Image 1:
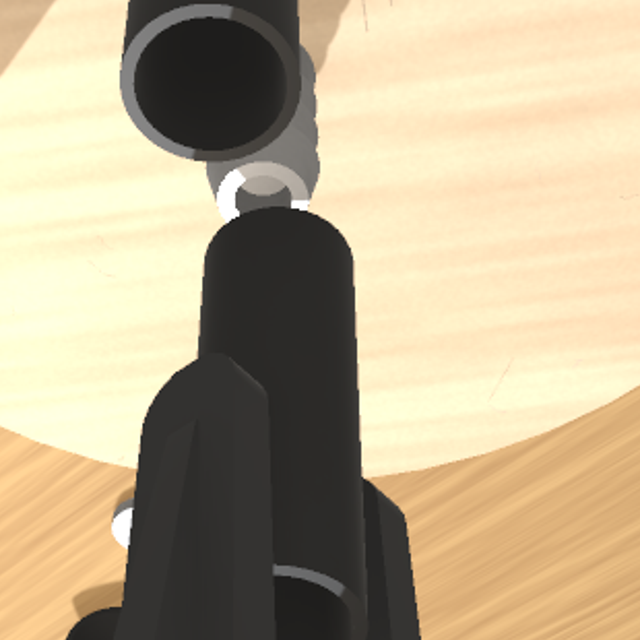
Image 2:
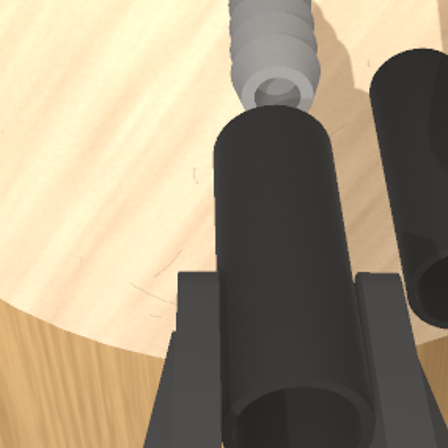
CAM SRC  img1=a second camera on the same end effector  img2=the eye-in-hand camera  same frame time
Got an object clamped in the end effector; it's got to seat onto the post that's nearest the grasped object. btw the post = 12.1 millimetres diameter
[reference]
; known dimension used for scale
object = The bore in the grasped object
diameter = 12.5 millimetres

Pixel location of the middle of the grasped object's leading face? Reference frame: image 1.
x=278, y=265
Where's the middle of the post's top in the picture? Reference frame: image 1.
x=263, y=199
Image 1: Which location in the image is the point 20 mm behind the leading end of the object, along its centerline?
x=276, y=406
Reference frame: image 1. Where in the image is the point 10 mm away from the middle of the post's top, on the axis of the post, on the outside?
x=263, y=260
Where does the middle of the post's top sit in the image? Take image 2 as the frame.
x=277, y=97
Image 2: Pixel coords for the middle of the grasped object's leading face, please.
x=272, y=153
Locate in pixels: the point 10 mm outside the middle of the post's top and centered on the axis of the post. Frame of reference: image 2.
x=281, y=142
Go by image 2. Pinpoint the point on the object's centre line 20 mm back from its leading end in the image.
x=282, y=259
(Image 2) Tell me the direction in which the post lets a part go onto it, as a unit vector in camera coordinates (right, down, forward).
[-0.04, -0.66, 0.75]
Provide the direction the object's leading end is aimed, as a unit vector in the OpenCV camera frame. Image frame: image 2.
[-0.05, -0.65, 0.76]
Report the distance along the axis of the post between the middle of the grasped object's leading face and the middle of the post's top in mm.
11 mm
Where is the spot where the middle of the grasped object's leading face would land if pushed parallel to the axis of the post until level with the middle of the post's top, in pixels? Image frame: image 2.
x=268, y=104
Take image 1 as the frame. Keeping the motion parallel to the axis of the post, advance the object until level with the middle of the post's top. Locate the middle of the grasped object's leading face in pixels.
x=277, y=200
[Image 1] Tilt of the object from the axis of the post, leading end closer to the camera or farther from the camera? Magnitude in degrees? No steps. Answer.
0 deg
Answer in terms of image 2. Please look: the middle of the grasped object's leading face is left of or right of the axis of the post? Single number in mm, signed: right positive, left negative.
-1
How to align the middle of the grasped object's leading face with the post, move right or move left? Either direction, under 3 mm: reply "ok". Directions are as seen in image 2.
ok
